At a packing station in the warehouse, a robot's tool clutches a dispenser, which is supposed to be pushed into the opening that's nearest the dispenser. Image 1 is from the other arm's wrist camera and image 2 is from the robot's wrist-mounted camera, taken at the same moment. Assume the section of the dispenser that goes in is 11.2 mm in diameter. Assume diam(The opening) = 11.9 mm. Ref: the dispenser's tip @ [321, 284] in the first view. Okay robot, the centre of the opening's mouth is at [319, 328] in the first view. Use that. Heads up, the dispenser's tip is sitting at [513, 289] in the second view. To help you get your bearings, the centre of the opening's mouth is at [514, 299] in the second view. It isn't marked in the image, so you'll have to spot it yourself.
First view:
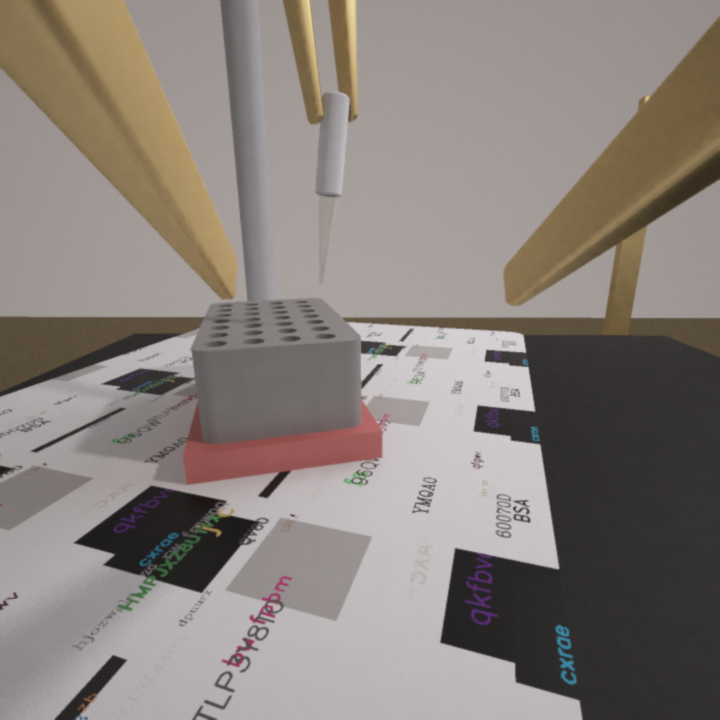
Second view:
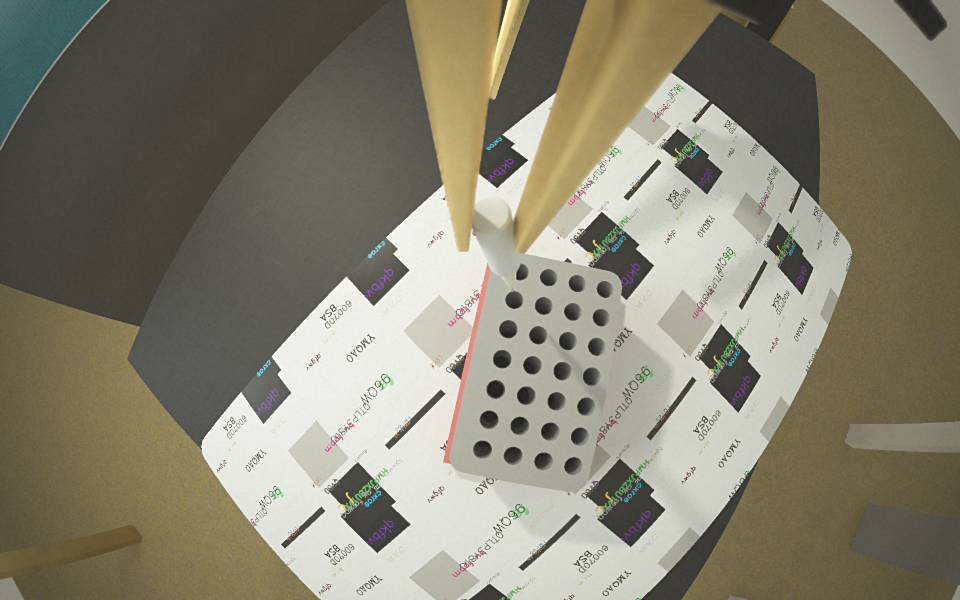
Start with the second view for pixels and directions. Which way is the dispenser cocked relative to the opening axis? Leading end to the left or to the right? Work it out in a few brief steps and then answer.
Leading end at [513, 289]
50 mm back along its center line: [504, 261]
If it were straight, that would be at [518, 260]
The difference has a component of 13.6 px to the left
At about 2.18 px/mm, that's 13.6 / 2.18 = 6.2 mm
Its upper end leans asin(6.2 / 50) = 7° that way, so its leading end points to the right
=> Right
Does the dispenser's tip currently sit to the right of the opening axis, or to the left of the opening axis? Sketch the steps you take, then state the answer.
Leading end at [513, 289], opening at [514, 299]
Gap along the axis ≈ 26.6 mm
Pushed straight in, it lands at [511, 299]
Its miss has a component of 2.8 px to the left
Scale that way ≈ 1.53 px/mm
Offset = 2.8 / 1.53 = 1.8 mm
=> Left
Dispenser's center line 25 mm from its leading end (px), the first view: [324, 240]
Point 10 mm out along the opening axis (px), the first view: [319, 312]
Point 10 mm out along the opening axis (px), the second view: [515, 296]
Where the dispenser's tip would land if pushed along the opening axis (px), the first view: [322, 328]
